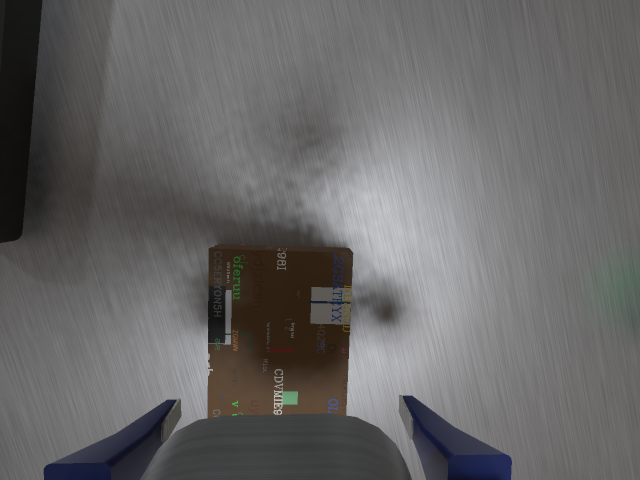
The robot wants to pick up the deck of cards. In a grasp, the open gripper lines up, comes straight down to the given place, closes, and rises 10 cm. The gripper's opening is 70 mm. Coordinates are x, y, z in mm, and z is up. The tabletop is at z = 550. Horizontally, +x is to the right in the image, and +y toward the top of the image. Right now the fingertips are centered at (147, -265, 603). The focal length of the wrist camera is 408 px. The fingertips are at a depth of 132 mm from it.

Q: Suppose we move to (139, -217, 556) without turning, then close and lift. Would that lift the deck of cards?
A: No.
